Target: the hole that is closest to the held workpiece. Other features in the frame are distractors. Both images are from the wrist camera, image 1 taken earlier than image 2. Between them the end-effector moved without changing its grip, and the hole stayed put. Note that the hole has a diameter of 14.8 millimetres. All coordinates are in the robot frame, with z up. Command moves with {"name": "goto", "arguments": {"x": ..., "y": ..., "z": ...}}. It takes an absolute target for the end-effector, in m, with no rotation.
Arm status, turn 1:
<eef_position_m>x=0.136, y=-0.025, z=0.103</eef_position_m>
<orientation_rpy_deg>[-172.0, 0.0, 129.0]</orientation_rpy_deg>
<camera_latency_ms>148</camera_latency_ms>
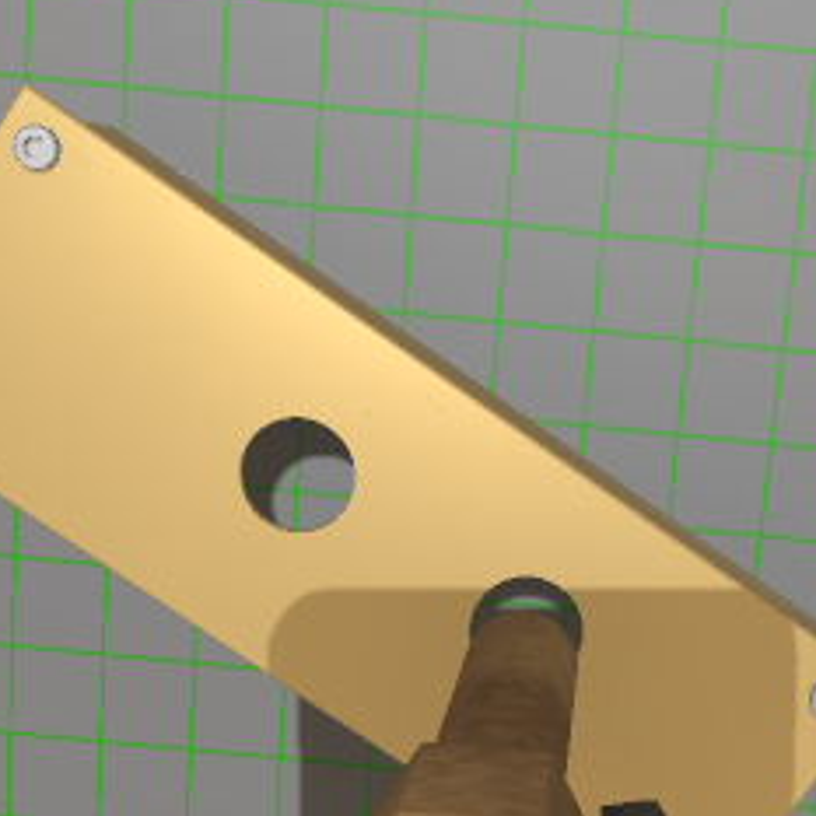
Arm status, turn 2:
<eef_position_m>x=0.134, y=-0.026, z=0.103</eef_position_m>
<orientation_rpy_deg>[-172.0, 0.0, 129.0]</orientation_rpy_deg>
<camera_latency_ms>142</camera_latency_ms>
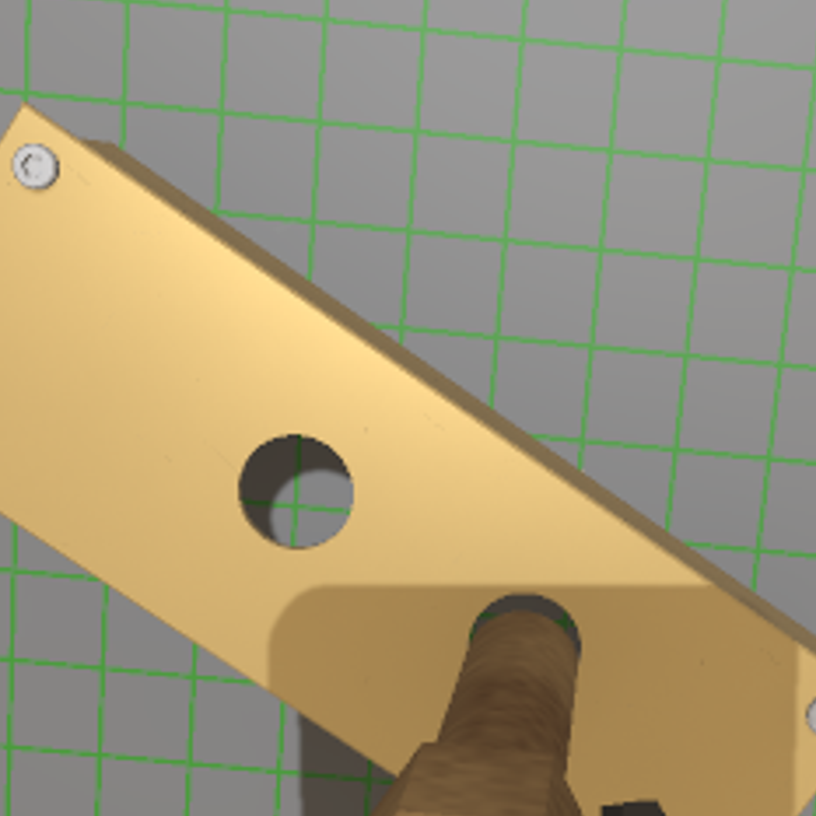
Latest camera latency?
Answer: 142 ms

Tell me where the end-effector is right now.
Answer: x=0.134, y=-0.026, z=0.103
